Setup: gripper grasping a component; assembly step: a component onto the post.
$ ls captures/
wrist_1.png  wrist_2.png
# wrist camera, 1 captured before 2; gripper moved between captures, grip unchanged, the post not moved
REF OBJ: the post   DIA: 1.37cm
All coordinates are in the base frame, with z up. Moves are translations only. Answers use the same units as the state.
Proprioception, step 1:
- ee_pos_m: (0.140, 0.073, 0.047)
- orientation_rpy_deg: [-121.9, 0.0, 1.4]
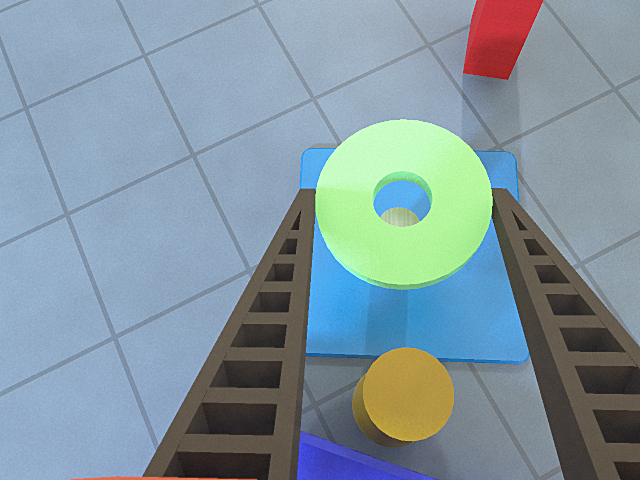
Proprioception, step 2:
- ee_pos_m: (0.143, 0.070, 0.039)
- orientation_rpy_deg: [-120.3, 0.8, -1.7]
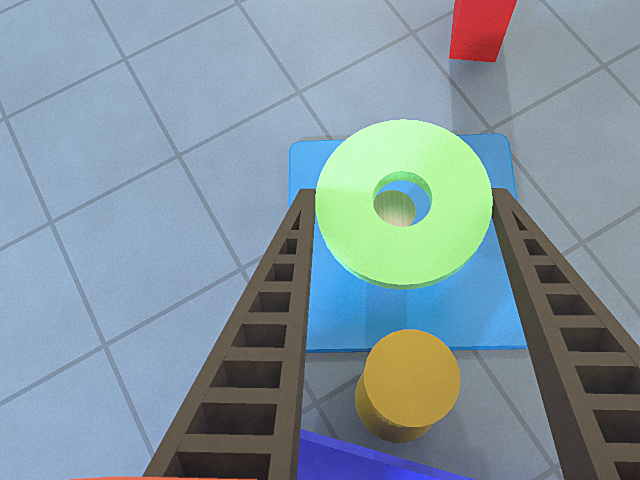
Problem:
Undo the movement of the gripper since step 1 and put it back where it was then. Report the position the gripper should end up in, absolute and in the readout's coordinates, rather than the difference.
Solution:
(0.140, 0.073, 0.047)

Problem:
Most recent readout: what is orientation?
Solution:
[-120.3, 0.8, -1.7]
